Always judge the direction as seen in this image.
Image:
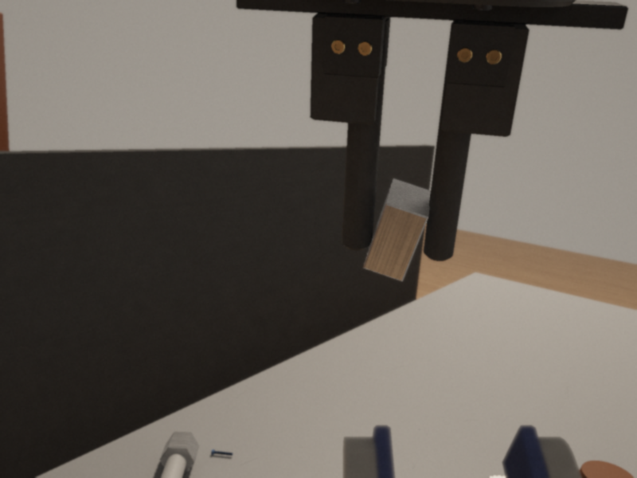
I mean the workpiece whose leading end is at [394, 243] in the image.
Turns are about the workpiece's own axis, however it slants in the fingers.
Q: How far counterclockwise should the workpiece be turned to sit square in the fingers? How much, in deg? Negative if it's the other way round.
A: +14
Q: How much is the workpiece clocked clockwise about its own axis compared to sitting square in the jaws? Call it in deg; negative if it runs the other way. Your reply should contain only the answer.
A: +14
